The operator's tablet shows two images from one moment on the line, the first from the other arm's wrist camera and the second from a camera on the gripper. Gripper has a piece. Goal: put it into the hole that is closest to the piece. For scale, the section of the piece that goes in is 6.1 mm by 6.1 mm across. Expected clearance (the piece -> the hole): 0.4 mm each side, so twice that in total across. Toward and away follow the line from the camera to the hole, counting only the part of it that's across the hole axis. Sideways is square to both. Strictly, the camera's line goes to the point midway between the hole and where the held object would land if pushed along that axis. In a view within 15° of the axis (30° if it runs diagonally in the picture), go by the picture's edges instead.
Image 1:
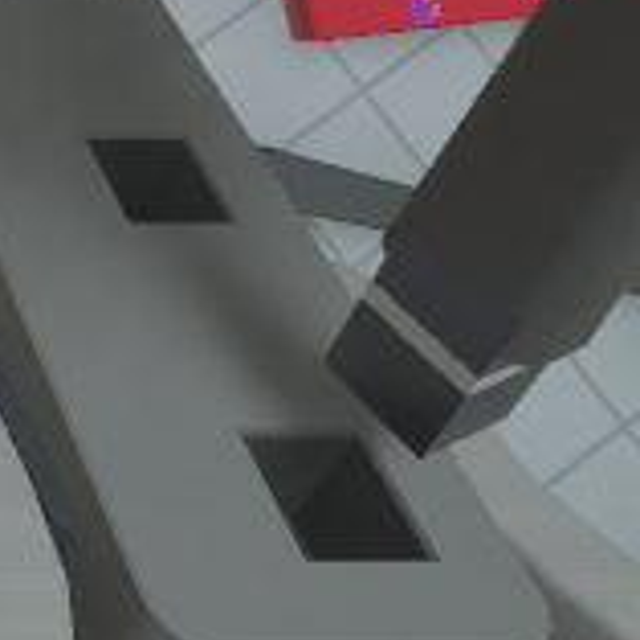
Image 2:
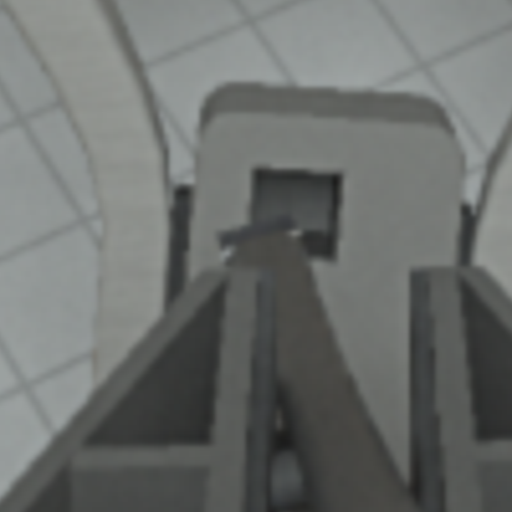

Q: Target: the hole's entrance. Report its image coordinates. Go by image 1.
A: [335, 493]
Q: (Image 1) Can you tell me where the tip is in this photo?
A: [410, 391]
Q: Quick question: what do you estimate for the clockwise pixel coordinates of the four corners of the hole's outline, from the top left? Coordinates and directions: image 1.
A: [244, 433], [360, 433], [432, 556], [309, 556]
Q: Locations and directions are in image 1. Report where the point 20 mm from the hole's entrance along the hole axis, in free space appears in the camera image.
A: [502, 295]
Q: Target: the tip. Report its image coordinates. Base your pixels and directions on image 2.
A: [262, 257]
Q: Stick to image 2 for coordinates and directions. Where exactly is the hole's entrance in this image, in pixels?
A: [294, 214]
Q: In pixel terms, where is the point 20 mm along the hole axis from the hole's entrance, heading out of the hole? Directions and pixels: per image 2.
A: [299, 269]
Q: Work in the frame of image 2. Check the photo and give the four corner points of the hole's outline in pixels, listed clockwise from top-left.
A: [256, 170], [340, 176], [333, 258], [249, 253]
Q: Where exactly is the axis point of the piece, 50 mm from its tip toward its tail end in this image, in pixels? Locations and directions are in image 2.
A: [332, 441]
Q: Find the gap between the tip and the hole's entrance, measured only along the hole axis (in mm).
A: 7.1 mm
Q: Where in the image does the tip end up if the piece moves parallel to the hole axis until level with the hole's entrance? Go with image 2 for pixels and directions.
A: [261, 238]
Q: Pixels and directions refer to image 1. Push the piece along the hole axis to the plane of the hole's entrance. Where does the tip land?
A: [357, 455]
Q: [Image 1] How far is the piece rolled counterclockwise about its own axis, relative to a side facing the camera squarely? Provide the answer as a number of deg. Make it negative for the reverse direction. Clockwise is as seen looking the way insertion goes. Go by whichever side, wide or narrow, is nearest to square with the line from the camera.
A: -19
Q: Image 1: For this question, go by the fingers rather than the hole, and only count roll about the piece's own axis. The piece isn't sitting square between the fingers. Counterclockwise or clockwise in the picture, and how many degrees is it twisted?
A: Counterclockwise, 14°
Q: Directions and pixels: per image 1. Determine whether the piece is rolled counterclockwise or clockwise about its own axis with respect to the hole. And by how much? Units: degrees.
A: counterclockwise, 19 deg
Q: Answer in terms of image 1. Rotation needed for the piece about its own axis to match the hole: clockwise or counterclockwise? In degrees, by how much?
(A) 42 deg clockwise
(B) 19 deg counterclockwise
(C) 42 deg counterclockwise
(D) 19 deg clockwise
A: D
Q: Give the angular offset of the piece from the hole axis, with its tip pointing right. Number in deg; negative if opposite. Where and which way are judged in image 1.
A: +3
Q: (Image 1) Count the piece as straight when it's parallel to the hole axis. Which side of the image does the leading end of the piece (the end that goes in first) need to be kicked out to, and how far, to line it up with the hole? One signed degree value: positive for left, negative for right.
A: 3°
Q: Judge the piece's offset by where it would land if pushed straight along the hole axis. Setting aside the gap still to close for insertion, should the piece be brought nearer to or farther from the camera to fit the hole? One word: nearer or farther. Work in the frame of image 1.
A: nearer
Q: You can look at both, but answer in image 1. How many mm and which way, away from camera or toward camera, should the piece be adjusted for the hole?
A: 3.4 mm toward the camera.
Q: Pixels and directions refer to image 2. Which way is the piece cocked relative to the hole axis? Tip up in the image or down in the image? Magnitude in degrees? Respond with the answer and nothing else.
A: 0 deg
